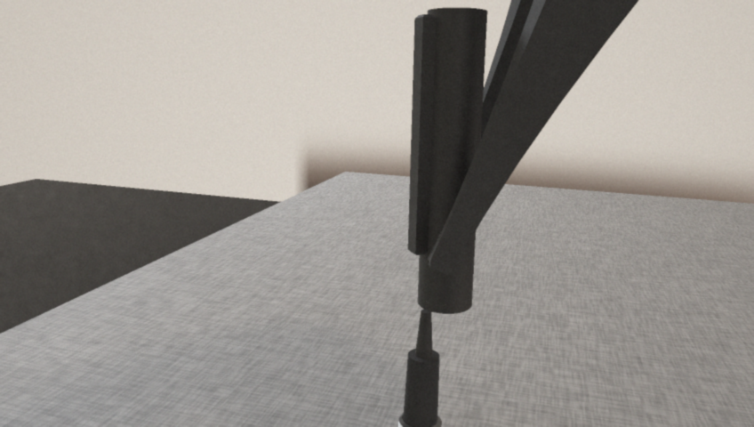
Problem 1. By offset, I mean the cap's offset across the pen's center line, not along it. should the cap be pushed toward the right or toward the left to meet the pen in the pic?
toward the left
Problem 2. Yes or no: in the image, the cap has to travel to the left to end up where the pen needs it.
Yes
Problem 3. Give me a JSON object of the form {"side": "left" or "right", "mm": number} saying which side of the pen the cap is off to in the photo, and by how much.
{"side": "right", "mm": 3.4}
